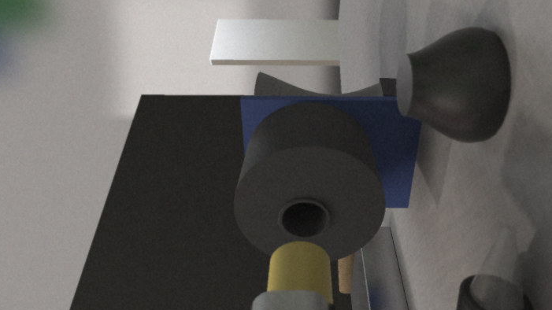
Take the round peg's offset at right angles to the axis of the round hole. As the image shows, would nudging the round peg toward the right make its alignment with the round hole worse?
No

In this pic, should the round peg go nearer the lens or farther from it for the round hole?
Farther
